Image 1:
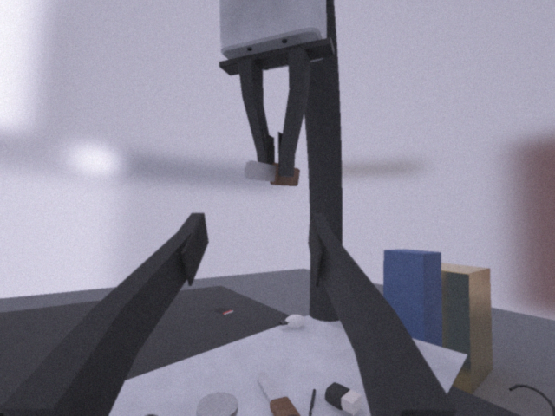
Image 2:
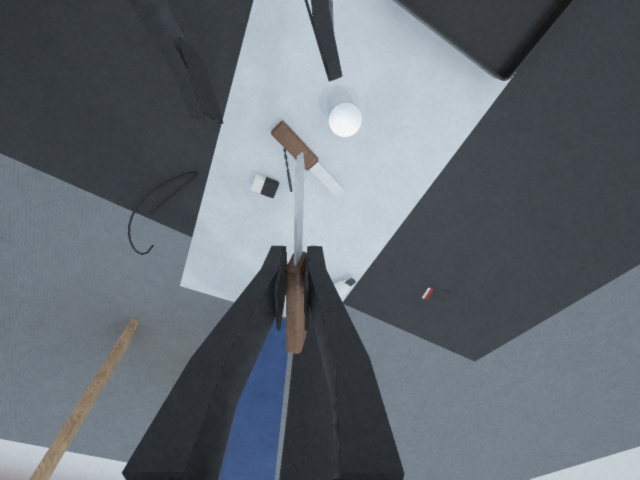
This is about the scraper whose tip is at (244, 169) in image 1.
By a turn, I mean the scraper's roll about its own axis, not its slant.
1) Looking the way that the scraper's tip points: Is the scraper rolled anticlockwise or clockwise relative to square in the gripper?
Anticlockwise
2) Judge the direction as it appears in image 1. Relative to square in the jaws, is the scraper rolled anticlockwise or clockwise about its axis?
Clockwise
